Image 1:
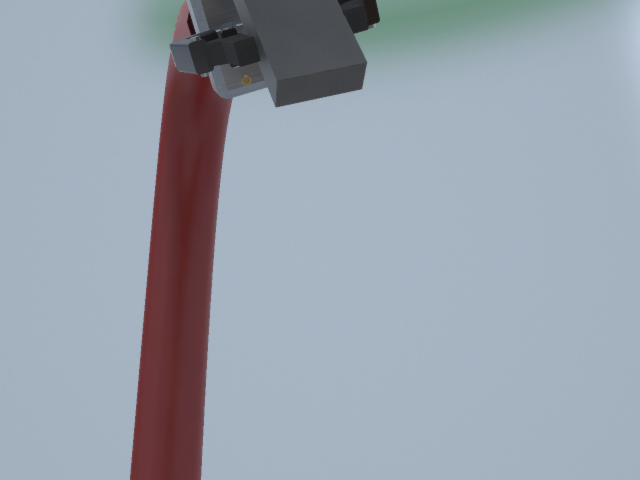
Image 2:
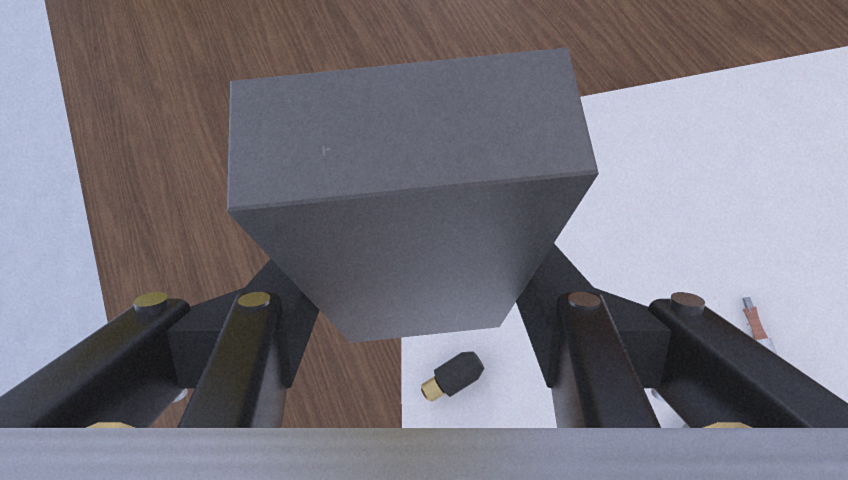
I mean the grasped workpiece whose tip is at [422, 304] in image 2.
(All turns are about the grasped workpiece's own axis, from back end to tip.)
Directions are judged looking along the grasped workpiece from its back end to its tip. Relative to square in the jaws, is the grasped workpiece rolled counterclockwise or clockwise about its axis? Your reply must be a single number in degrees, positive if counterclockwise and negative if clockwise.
6
